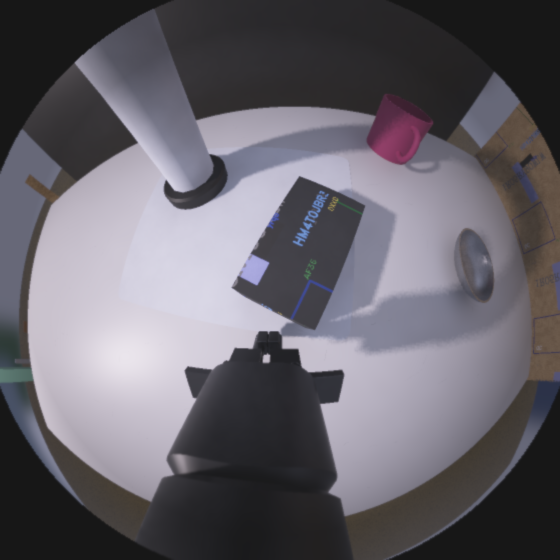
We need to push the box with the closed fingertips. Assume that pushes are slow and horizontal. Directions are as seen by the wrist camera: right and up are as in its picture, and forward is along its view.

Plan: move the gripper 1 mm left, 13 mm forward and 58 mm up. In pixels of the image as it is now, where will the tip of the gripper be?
(268, 271)

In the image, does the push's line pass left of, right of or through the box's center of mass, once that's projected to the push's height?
Left of it

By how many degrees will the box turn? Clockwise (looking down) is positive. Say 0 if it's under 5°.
14

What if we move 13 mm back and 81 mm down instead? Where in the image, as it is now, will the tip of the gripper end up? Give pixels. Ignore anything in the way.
(269, 416)

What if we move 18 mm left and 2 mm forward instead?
(249, 336)

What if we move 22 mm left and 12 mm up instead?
(244, 323)

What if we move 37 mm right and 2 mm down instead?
(311, 338)

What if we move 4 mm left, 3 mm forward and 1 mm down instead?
(264, 337)
